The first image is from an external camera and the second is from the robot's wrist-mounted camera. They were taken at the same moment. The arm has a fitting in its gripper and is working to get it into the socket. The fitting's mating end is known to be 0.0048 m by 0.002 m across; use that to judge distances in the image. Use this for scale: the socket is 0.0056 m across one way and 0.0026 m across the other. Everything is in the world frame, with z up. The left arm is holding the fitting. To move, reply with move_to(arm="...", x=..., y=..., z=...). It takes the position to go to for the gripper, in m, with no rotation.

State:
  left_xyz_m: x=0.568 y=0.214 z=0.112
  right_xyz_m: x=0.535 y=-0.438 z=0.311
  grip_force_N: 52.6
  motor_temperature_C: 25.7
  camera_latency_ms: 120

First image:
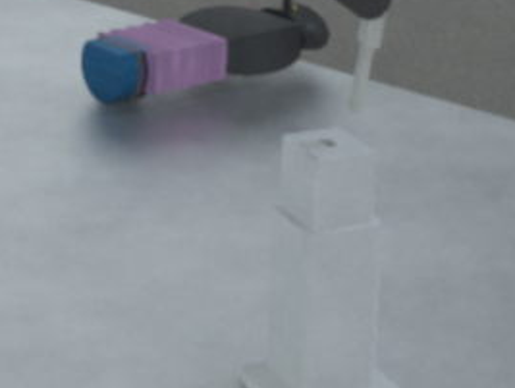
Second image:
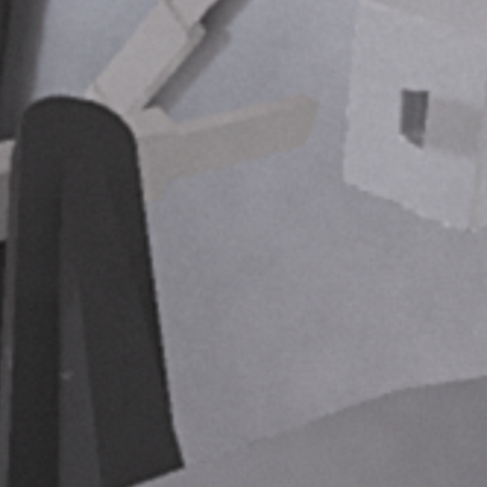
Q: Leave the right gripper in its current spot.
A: move_to(arm="right", x=0.535, y=-0.438, z=0.311)
